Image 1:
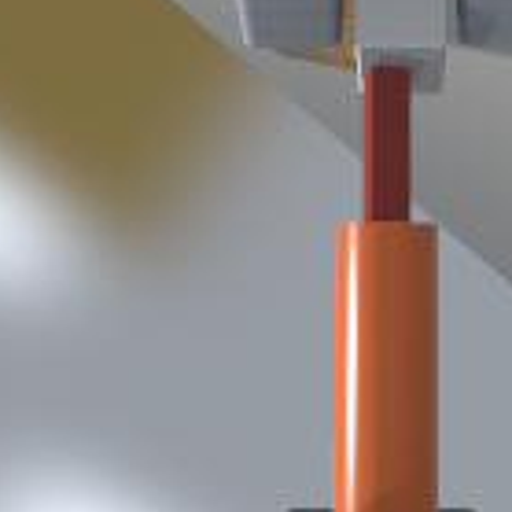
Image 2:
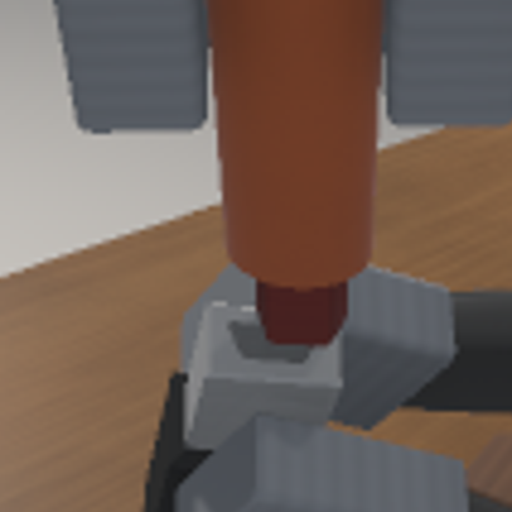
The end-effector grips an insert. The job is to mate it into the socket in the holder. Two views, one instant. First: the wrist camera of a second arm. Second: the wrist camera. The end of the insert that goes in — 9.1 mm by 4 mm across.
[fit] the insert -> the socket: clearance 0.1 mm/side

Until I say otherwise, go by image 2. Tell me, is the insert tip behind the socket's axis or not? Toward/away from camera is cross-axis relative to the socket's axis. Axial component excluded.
yes
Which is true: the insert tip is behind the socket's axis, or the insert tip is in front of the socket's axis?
behind
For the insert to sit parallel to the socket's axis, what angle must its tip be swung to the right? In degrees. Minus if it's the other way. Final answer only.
-11
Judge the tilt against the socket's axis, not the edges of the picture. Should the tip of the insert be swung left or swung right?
It should be swung left.
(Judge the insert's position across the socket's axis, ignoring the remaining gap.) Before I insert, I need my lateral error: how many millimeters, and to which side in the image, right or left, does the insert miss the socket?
2.0 mm, right
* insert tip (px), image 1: (387, 72)
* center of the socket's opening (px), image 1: (401, 71)
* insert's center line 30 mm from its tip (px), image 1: (385, 393)
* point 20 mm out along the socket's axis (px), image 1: (402, 274)
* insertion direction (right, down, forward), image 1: [-0.01, -0.94, 0.34]
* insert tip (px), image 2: (300, 329)
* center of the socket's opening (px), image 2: (274, 342)
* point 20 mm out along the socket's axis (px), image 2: (311, 230)
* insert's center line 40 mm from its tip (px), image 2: (296, 67)
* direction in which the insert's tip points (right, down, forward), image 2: [-0.01, 0.61, 0.80]
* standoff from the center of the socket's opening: 0.09 cm
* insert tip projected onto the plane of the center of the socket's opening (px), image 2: (298, 333)
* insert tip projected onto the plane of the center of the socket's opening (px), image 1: (387, 63)
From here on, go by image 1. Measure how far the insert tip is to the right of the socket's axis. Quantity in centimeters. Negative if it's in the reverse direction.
-0.13
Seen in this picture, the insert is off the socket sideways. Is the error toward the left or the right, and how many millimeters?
Toward the left, 1.3 mm
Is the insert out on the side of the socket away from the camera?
No
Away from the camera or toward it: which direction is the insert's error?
Toward the camera.
